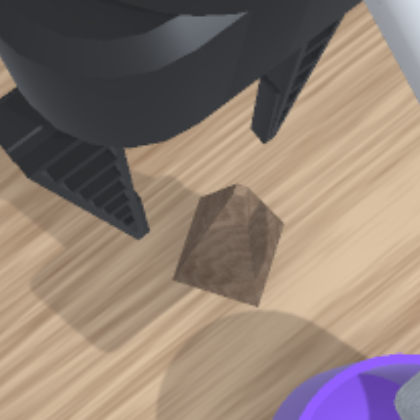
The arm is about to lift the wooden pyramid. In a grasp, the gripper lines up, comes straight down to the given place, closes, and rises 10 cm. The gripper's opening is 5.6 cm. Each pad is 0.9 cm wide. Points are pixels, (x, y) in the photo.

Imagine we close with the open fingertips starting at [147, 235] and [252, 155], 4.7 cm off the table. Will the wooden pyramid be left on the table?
Yes
